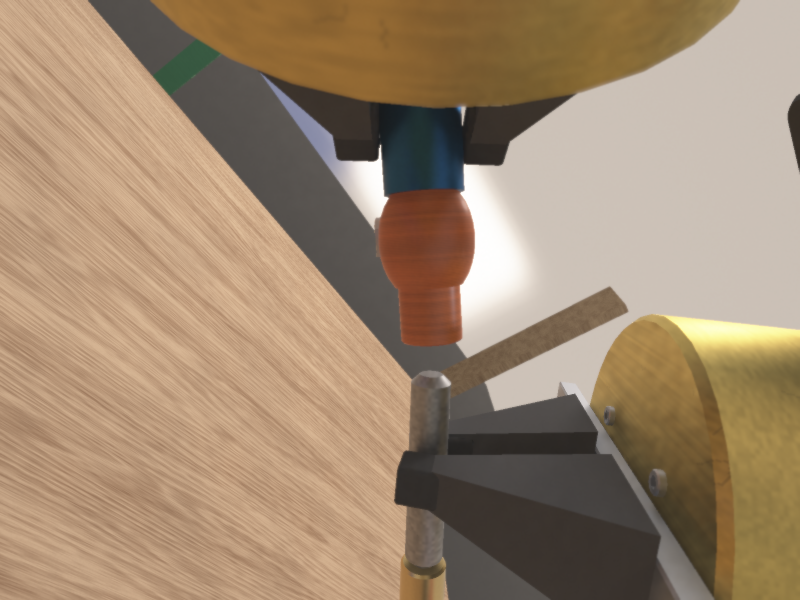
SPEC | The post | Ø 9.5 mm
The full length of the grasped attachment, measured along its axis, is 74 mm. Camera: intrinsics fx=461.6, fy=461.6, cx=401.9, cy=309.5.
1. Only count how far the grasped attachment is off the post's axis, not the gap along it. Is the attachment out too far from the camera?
Yes
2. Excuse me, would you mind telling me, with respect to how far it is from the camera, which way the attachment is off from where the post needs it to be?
Too far from the camera
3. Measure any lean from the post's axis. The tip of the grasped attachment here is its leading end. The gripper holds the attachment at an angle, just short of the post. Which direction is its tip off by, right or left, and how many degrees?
Right, 5.4 degrees
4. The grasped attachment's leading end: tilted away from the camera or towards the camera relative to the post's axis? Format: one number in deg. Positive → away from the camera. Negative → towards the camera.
-0.3
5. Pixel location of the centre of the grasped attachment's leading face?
(432, 339)
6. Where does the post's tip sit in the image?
(431, 374)
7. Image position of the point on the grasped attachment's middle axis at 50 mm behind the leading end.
(420, 121)
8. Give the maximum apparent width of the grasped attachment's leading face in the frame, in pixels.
61 px
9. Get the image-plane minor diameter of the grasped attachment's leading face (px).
13 px
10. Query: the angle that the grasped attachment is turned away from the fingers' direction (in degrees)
59.4 degrees
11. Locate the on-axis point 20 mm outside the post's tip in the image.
(435, 289)
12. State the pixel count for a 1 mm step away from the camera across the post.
1.2
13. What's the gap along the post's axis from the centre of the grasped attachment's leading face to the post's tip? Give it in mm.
8 mm
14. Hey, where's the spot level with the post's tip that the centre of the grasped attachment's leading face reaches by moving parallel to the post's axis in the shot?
(430, 370)
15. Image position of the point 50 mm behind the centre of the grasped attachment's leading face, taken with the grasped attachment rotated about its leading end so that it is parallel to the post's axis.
(441, 120)
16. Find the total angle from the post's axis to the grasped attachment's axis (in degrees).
5.4 degrees
